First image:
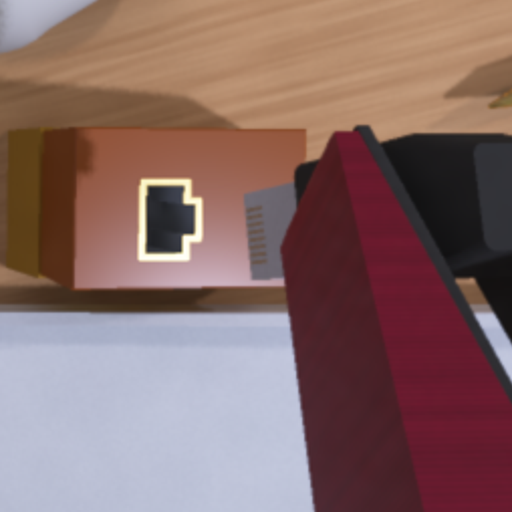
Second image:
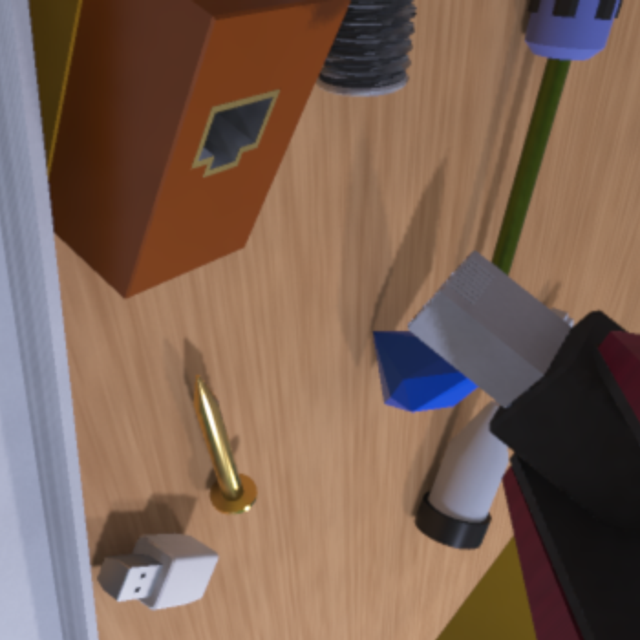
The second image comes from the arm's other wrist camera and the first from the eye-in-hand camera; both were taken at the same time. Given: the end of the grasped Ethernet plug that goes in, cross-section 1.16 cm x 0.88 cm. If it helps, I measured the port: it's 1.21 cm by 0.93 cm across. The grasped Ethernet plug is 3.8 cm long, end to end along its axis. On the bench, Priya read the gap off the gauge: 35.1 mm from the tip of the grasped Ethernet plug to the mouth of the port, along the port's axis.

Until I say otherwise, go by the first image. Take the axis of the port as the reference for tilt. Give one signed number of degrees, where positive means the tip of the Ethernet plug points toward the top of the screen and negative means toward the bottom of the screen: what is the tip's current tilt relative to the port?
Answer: -11

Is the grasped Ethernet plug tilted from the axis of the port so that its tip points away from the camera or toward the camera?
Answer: Toward

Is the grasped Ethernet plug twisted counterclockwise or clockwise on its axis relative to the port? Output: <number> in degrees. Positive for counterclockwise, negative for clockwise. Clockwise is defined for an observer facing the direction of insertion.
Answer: +1

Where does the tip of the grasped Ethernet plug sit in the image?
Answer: (267,236)

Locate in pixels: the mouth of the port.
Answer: (164,219)

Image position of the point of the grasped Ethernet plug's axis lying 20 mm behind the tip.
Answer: (377,219)

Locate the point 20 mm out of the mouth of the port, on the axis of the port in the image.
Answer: (217,228)

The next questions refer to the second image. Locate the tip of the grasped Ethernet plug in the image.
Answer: (440,287)

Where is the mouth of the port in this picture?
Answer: (235,128)

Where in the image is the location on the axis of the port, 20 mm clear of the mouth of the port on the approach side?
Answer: (346,215)

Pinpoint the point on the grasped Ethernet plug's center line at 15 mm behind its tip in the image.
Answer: (540,368)

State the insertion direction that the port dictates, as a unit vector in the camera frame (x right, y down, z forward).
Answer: [-0.67, -0.67, 0.32]

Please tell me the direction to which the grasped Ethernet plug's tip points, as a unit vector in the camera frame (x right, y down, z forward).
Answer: [-0.75, -0.65, 0.11]

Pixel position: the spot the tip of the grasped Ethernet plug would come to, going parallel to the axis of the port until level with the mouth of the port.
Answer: (236,127)

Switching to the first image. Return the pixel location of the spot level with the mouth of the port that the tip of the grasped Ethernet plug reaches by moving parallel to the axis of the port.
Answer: (163,219)
